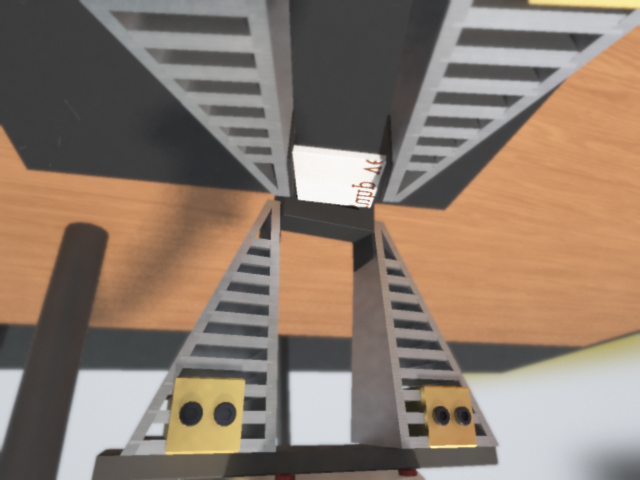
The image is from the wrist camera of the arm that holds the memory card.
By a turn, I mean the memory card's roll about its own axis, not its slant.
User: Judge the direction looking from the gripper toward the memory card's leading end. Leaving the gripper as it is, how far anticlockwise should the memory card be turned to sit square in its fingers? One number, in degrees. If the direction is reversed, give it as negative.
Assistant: 4
